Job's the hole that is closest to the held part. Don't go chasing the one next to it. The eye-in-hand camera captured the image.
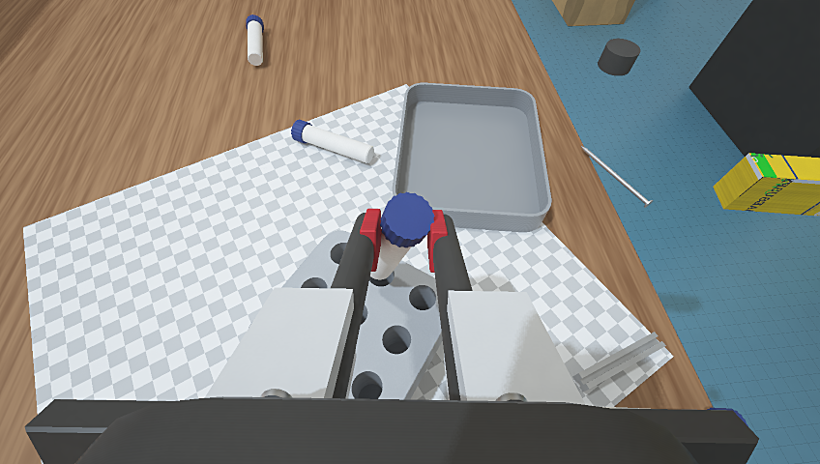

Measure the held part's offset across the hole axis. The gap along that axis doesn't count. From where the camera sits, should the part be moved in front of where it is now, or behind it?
behind
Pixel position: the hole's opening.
(381, 274)
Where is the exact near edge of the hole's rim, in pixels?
(382, 286)
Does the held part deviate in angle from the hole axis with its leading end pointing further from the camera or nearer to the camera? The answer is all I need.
further
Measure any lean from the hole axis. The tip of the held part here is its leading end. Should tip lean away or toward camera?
toward
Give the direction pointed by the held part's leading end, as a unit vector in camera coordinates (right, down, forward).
[-0.23, 0.34, 0.91]
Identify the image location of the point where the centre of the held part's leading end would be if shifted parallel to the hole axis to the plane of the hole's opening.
(380, 281)
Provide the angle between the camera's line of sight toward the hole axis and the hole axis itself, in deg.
26.7°
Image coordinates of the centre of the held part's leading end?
(379, 266)
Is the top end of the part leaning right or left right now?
Right
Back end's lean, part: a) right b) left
a
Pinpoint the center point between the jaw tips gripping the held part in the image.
(404, 227)
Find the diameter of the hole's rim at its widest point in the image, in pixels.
26 px
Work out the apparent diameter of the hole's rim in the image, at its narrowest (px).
23 px
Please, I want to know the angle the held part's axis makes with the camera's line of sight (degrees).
17.3°
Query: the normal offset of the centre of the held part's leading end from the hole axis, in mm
5 mm
